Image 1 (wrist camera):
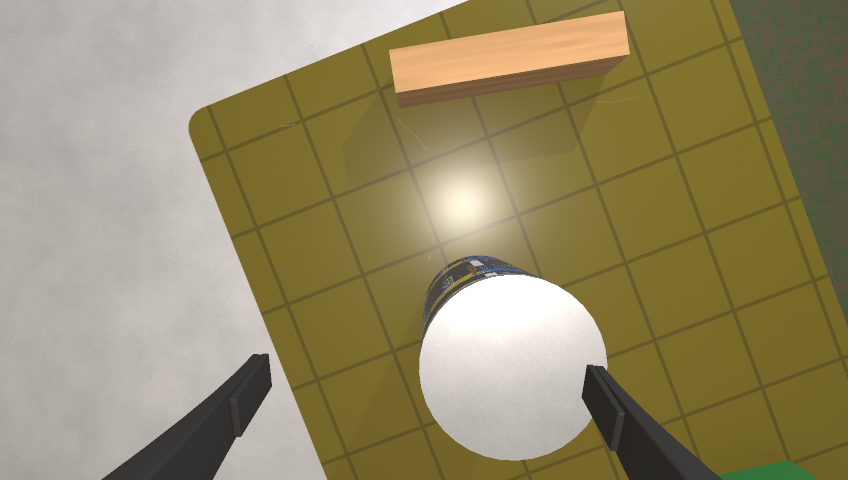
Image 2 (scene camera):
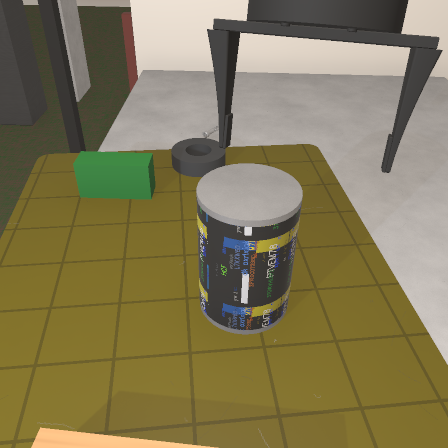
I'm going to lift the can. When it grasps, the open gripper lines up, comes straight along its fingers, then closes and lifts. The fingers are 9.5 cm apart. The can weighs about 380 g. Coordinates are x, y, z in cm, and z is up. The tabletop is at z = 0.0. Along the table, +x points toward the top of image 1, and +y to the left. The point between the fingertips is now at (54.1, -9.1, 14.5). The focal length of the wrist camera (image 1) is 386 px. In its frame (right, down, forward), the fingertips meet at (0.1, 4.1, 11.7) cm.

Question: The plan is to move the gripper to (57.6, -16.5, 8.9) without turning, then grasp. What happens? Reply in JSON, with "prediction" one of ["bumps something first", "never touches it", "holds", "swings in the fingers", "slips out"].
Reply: {"prediction": "bumps something first"}

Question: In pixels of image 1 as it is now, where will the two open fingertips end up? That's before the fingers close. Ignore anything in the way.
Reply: (485, 248) and (701, 254)
